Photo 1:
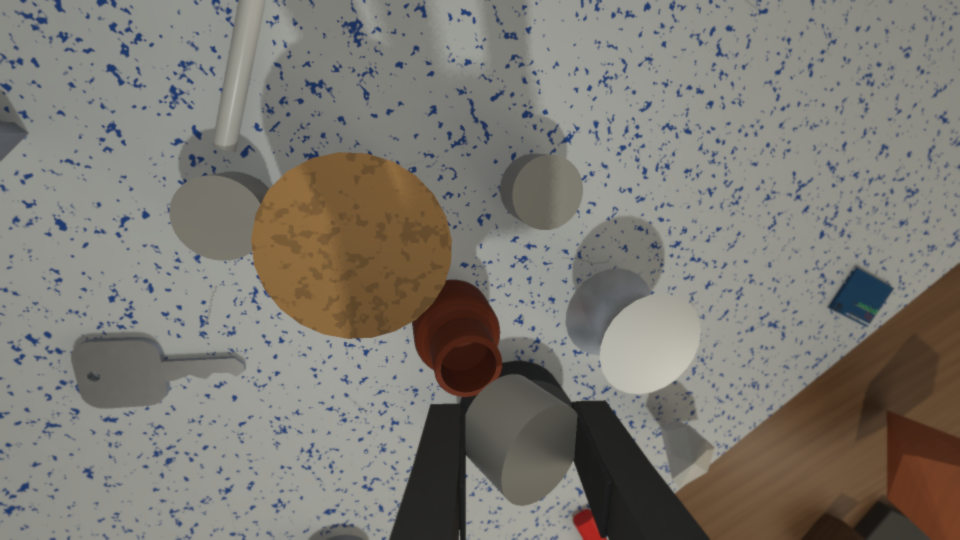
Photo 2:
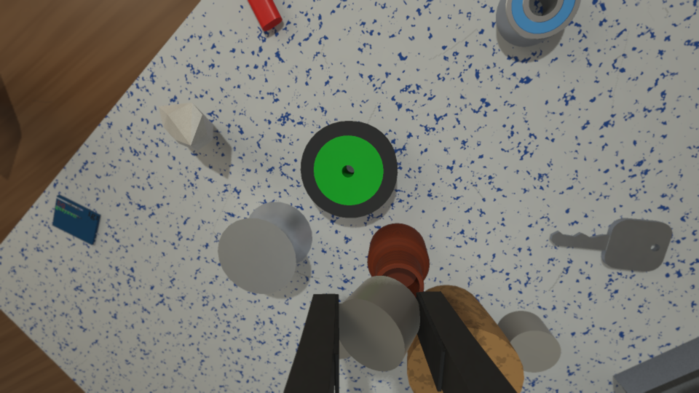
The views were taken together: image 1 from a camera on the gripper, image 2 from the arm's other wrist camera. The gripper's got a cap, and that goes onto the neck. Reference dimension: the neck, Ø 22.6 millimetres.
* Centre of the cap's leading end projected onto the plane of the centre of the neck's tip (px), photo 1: [483, 375]
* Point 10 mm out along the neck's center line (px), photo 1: [475, 385]
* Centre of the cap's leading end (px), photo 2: [388, 307]
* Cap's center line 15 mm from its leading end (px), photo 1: [537, 449]
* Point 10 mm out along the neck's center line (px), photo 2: [399, 298]
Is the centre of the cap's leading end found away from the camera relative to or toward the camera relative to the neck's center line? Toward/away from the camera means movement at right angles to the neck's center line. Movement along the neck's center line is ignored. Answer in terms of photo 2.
Toward
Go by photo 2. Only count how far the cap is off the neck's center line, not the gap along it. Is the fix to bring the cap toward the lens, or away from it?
Away from the lens, 3.8 mm.
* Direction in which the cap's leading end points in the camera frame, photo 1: [-0.57, -0.23, 0.79]
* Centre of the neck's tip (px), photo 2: [399, 286]
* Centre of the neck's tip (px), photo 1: [469, 367]
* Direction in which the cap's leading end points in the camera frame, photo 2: [0.52, -0.23, 0.82]
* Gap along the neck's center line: 22.0 mm
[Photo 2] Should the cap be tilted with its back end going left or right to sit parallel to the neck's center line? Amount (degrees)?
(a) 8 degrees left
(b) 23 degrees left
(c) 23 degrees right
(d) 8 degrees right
c
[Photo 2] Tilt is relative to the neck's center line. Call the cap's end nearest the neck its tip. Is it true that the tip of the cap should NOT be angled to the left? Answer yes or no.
no
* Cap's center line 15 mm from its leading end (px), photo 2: [370, 330]
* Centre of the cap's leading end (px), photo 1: [500, 418]
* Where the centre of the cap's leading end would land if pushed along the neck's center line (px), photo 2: [388, 278]
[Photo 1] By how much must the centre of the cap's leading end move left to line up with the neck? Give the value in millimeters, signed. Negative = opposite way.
3.4
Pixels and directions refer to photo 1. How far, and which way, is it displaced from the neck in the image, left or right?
3.4 mm right
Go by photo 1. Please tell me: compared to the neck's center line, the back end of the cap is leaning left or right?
Right
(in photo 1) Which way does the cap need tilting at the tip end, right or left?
Right
